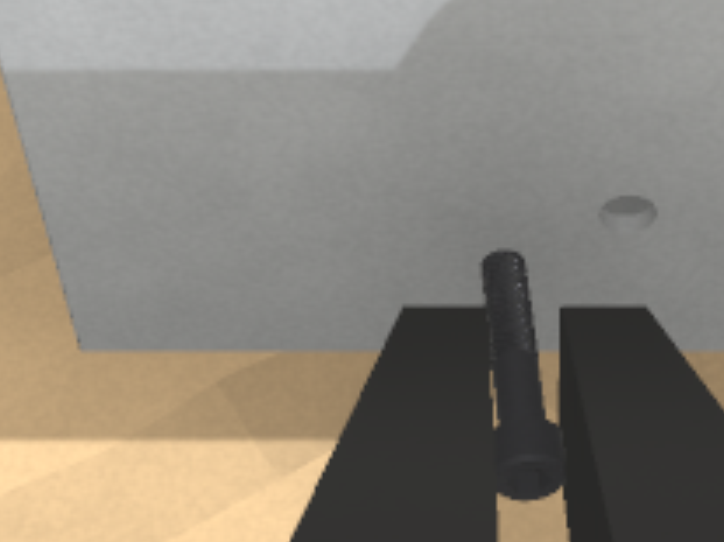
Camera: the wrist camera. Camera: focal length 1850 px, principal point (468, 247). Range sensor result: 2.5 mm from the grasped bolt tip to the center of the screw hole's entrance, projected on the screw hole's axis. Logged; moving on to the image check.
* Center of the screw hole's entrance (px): (628, 214)
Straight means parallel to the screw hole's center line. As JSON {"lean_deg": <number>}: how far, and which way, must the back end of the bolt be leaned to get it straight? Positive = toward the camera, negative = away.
{"lean_deg": -3}
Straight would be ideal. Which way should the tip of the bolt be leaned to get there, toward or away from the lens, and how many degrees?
Toward the lens, 3°
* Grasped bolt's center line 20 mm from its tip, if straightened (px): (505, 462)
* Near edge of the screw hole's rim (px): (628, 195)
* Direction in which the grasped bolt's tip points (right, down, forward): [-0.08, -0.74, 0.67]
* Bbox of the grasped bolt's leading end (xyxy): [480, 248, 525, 279]
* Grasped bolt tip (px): (503, 263)
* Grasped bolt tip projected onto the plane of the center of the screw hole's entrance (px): (502, 241)
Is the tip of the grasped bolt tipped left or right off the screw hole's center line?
Left
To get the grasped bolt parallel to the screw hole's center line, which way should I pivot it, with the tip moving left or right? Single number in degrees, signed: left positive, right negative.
-5
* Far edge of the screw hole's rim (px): (627, 232)
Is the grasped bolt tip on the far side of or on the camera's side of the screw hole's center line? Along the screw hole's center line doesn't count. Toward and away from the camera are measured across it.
Far side
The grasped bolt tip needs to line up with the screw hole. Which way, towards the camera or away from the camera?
Towards
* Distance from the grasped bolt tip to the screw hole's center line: 11.3 mm
